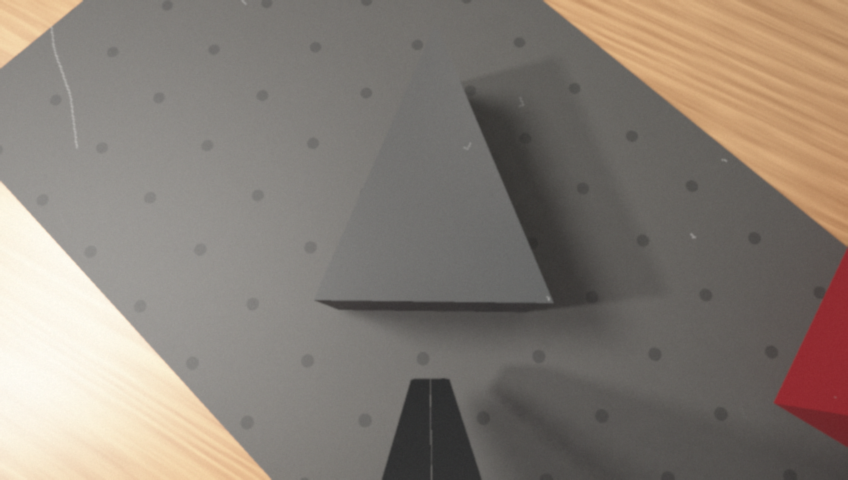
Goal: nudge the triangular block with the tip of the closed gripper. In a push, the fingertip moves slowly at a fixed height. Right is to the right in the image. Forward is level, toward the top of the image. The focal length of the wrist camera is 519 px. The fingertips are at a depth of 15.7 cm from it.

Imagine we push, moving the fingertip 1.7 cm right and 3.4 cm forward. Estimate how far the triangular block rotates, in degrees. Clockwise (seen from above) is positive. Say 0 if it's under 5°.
-12
